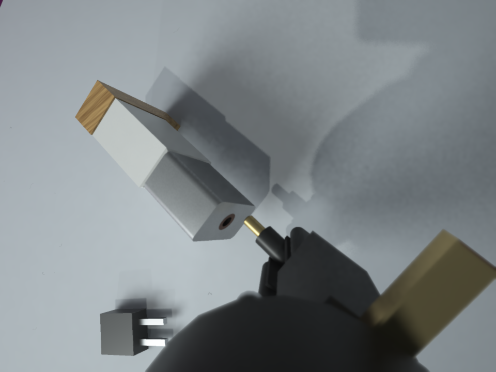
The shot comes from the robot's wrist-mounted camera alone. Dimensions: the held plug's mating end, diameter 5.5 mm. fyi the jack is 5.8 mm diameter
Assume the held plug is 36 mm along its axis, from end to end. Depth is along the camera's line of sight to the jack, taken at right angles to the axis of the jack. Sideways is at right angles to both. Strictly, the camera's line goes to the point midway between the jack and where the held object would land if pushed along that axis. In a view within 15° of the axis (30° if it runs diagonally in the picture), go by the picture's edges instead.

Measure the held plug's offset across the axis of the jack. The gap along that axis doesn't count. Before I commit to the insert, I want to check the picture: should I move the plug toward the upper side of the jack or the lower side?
Move it toward the lower side in the picture.
